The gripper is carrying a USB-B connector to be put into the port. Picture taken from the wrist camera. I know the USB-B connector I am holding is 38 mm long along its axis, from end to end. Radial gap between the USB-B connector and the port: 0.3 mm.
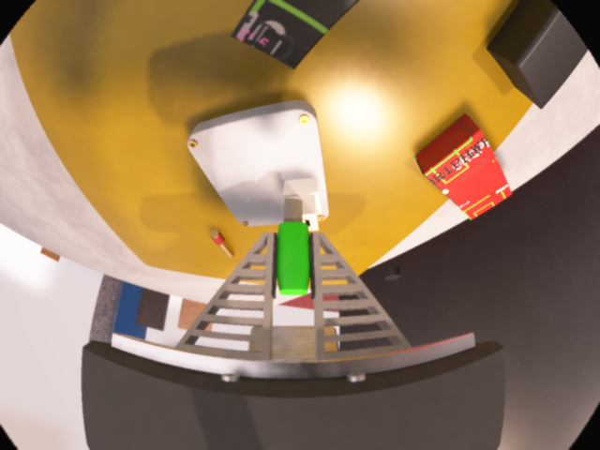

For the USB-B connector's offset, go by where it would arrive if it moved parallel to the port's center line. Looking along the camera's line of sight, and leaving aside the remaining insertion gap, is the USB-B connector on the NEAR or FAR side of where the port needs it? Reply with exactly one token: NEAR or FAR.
NEAR
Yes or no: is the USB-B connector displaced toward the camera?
Yes
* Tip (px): (293,203)
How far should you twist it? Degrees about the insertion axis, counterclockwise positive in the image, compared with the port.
+11.2
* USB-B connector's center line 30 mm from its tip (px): (293,272)
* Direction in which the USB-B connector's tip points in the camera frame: [0.00, -0.88, 0.48]
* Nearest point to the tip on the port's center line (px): (302,237)
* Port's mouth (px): (303,223)
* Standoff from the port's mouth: 9.0 mm
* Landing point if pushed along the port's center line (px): (294,188)
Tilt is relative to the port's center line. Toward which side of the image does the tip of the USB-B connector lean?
Left
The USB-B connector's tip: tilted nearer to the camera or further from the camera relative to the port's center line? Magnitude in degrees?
Nearer, 1.4°
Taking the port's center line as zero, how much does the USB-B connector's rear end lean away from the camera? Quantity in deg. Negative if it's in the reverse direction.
1.4
